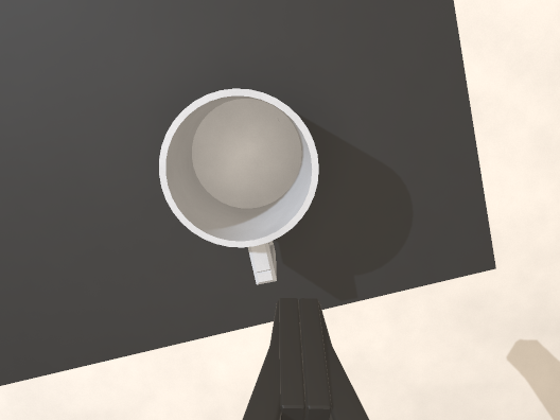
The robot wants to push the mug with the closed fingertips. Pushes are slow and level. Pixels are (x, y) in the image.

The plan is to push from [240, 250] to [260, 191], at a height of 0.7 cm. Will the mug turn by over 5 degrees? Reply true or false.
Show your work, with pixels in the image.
In the image, it goes mostly up.
The center of mass is at [246, 169]. Projected to the push's height, it's at [248, 163].
The push's line passes right of the center of mass.
Pushing up, right of the center of mass, turns it counterclockwise.
Answer: true
